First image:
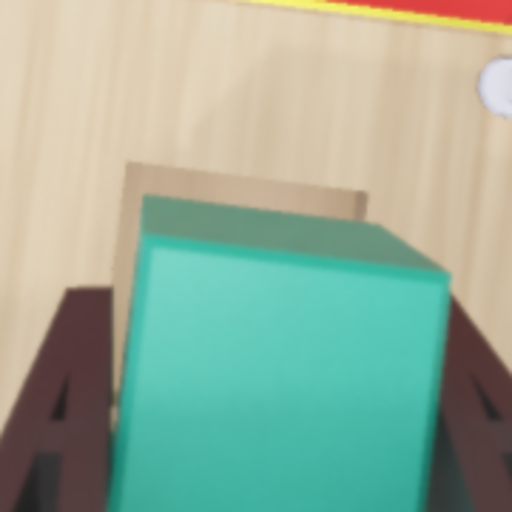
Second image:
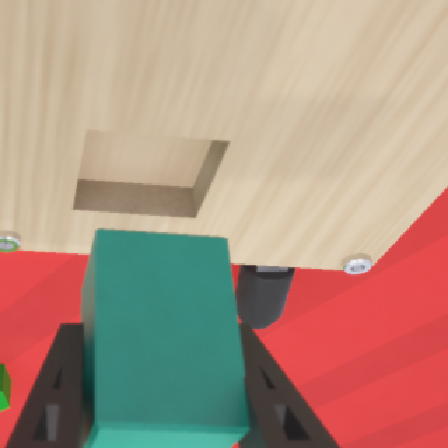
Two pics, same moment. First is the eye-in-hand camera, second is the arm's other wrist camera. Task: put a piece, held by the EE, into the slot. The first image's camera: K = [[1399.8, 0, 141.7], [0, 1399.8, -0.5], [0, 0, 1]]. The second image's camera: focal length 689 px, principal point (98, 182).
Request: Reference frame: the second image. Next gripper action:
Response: It's lined up and straight, so guide it straight in.

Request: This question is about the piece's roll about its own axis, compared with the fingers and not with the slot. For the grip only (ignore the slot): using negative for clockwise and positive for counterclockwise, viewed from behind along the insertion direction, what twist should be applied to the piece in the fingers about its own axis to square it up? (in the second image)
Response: 7.3°
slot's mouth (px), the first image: (232, 298)
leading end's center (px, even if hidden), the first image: (245, 326)
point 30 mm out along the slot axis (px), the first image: (256, 360)
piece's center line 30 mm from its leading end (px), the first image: (277, 407)
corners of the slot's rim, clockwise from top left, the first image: (126, 160), (368, 191), (339, 437), (95, 405)
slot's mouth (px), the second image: (146, 177)
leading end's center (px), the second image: (149, 262)
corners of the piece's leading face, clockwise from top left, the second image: (99, 228), (221, 236), (192, 291), (85, 285)
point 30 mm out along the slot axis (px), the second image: (153, 327)
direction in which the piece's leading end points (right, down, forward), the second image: [0.00, -0.81, 0.58]
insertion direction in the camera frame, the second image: [0.00, -0.81, 0.58]
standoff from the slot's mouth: 17.6 mm
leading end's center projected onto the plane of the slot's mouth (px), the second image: (145, 179)
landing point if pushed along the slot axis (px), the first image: (233, 293)
